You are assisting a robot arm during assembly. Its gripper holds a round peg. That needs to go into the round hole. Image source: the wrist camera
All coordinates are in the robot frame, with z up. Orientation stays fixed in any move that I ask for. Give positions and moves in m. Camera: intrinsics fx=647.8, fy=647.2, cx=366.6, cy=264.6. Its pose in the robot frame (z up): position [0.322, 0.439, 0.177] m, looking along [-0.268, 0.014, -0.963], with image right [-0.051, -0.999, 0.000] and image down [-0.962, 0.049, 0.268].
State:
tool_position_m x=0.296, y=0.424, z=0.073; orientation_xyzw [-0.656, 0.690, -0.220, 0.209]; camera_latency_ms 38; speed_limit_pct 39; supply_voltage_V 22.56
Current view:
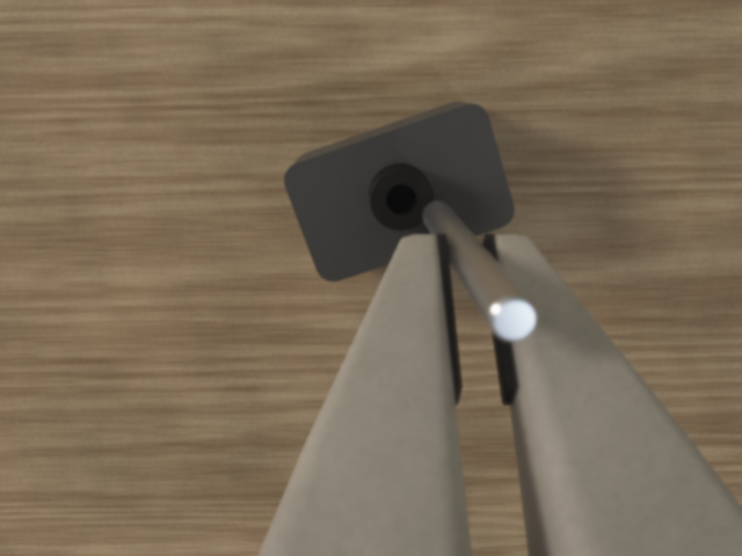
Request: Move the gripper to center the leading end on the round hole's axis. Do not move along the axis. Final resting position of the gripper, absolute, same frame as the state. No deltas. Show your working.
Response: Now at x=0.296, y=0.424, z=0.073
Move by x=0.001, y=0.007, z=0.000
x: 0.296 + 0.001 = 0.297
y: 0.424 + 0.007 = 0.431
z: 0.073 + 0.000 = 0.073
So: x=0.297, y=0.431, z=0.073
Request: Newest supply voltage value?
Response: 22.56 V
